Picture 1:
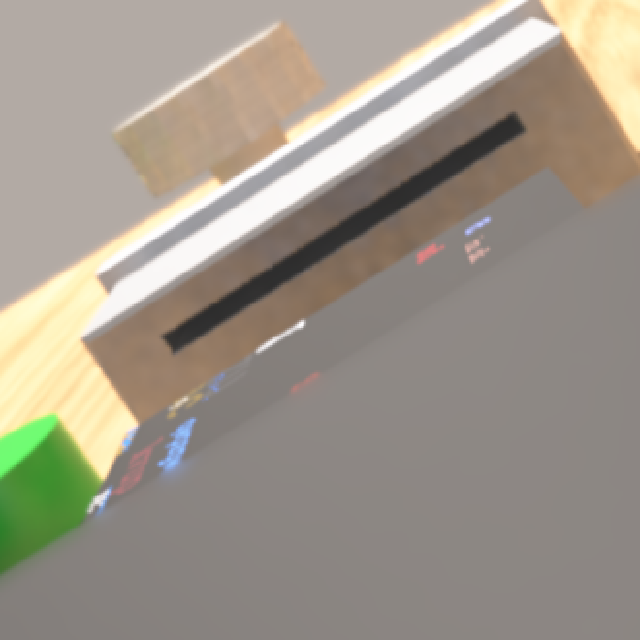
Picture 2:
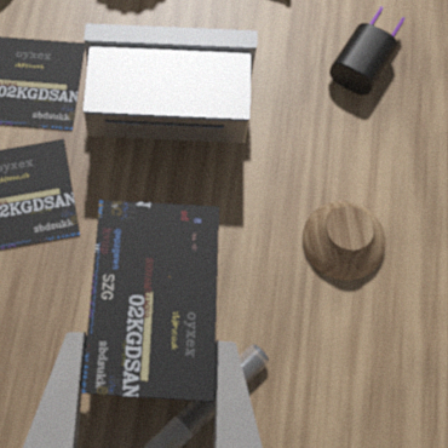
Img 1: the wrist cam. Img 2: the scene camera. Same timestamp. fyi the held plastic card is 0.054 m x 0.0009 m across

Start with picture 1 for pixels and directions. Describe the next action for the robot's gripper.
It's lined up and straight, so push it straight in.
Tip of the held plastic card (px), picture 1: (337, 303)
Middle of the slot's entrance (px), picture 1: (342, 234)
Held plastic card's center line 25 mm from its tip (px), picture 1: (333, 364)
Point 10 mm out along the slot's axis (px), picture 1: (341, 248)
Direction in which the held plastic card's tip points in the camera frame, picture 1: [0.01, -0.13, 0.99]
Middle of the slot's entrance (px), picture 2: (164, 123)
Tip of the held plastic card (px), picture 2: (159, 203)
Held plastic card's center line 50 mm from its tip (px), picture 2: (152, 311)
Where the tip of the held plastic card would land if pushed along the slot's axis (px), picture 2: (163, 123)
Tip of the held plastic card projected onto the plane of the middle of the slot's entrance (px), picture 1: (340, 235)
